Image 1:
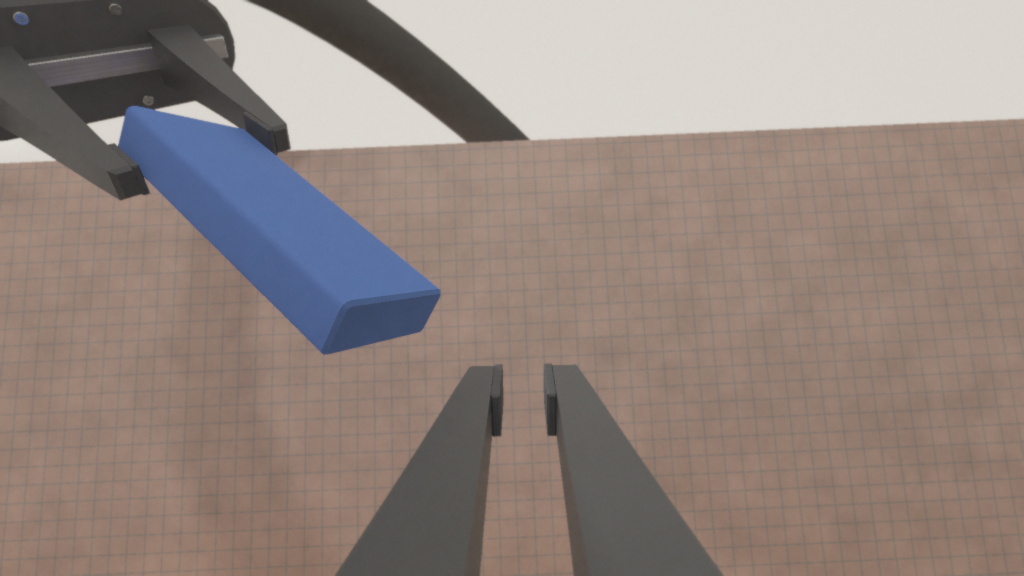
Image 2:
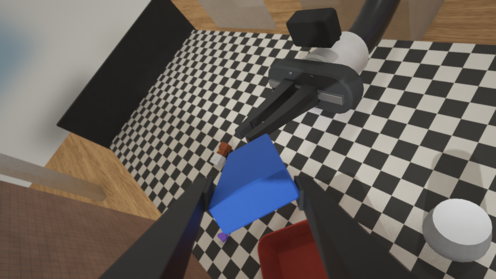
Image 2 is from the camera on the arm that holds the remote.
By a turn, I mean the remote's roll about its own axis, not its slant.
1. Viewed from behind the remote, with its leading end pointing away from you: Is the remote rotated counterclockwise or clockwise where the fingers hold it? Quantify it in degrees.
28 degrees counterclockwise

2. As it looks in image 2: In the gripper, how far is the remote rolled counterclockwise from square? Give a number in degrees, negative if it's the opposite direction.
28

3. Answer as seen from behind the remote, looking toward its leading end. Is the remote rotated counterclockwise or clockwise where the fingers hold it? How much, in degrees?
28 degrees counterclockwise

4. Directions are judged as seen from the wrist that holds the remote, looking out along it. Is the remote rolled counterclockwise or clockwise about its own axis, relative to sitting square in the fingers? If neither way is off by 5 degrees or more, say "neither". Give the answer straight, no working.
counterclockwise

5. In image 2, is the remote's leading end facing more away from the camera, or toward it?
away
